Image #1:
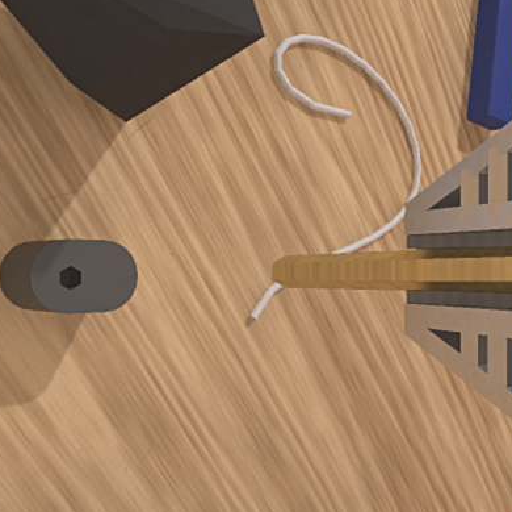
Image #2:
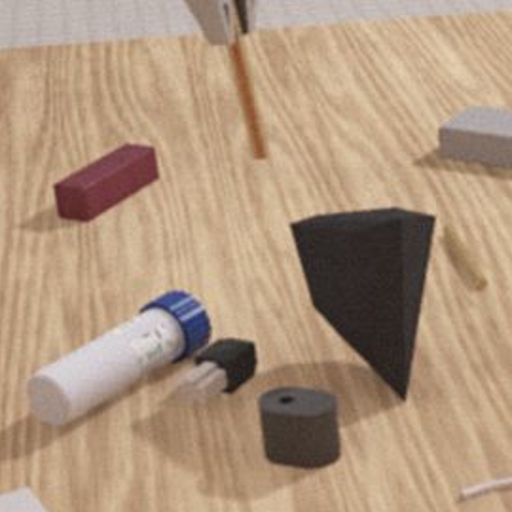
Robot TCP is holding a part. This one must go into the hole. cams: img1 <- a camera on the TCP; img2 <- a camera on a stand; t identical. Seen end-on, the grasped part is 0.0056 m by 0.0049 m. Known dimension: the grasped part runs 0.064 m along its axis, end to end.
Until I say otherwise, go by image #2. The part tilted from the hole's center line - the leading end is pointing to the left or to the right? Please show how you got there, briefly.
Leading end at (261, 157)
30 mm back along its center line: (240, 66)
If it were straight, that would be at (251, 66)
The difference has a component of 11.4 px to the left
At about 3.27 px/mm, that's 11.4 / 3.27 = 3.5 mm
Its back end leans asin(3.5 / 30) = 7° that way, so its leading end points to the right
Answer: right
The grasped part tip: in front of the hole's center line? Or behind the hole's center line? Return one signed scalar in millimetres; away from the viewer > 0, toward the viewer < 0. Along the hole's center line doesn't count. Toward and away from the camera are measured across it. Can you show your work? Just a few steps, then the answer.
Image #2: leading end at (261, 157), hole at (286, 400)
Image #1: leading end at (283, 271), hole at (70, 278)
Let g be the gap along the axis, d the offset away from image #2's camera, and s the offset to the right in image #2
s ≈ 0.8 mm
In image #2 it looks 78.5 mm out along the axis: 0.88 g + 0.47 d = 78.5
In image #1 it looks -2.0 mm across the axis (down is positive): -0.87 d - 0.5 s = -2.0
Solving: g = 88.2 mm, d = 1.8 mm
Answer: 1.8
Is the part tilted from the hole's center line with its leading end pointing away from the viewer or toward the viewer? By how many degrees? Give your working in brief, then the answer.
If it were straight, the part would be seen about 71° from end-on
It's seen about 75° from end-on
Its back end leans 75 - 71 = 4° away from the viewer, so its leading end points toward the viewer
Answer: toward, 4 deg
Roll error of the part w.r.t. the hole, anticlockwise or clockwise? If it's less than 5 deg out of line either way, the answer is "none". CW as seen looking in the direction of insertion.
none
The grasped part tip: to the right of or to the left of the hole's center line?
right
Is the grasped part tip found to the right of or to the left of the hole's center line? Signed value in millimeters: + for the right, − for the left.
0.8
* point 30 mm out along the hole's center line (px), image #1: (127, 279)
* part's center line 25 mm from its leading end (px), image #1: (366, 270)
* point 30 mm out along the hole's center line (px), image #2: (277, 322)
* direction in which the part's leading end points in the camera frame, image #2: [0.12, 0.89, 0.43]
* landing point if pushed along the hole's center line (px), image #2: (288, 397)
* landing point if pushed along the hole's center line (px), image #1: (70, 270)
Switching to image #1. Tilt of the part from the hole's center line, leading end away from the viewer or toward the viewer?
away
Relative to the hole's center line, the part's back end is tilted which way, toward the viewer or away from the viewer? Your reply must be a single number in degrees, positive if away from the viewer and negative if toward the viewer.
-8
